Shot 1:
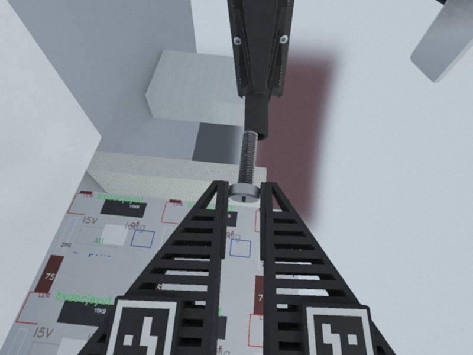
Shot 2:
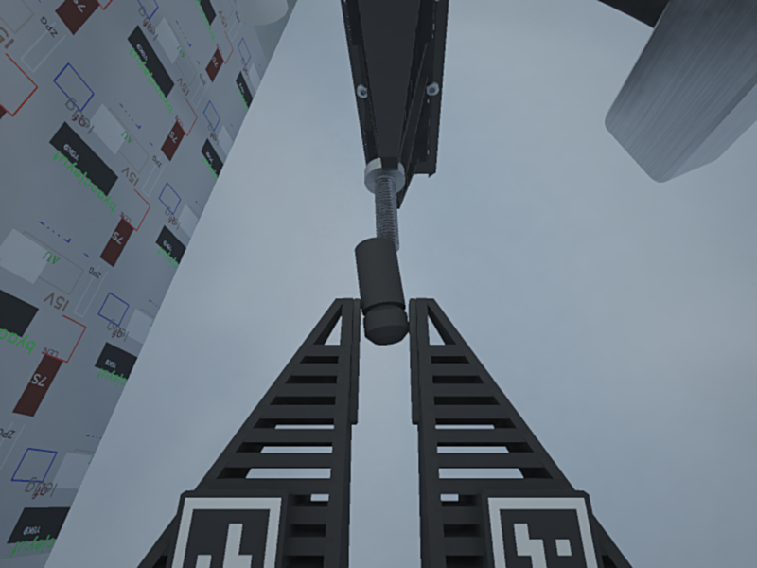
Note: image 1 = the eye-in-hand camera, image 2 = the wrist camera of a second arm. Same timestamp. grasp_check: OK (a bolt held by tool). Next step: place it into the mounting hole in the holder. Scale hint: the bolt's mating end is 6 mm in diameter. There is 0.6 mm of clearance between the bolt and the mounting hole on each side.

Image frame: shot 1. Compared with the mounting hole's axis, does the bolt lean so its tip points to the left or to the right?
right
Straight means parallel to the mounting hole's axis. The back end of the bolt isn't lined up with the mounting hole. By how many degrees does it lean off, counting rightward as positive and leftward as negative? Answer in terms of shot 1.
-4°
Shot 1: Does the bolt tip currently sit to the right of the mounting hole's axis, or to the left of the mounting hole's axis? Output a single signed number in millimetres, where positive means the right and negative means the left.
-2.4
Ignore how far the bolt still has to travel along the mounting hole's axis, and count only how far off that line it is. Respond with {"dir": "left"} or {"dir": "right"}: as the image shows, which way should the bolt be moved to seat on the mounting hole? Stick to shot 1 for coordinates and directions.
{"dir": "right"}
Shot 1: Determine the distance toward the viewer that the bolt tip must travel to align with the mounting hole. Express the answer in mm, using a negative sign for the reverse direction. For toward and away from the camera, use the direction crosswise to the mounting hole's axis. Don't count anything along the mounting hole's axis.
-3.3
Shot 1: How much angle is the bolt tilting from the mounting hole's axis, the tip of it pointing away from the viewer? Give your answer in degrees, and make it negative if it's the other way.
5
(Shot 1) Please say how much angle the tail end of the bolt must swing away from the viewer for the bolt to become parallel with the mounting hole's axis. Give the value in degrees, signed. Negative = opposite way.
5
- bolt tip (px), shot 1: (250, 134)
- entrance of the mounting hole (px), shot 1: (256, 136)
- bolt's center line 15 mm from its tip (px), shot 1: (246, 168)
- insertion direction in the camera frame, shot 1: [0.03, -0.96, 0.26]
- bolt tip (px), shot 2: (388, 248)
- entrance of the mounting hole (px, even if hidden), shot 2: (374, 247)
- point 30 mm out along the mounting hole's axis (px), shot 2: (361, 155)
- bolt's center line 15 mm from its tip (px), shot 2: (385, 203)
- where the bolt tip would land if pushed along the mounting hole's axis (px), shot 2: (388, 250)
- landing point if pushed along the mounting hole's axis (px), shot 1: (250, 133)
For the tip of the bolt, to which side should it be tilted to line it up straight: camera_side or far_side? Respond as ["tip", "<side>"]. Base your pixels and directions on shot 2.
["tip", "far_side"]
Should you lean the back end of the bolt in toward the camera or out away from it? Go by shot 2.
toward
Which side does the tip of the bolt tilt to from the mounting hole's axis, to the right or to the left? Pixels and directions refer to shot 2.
left
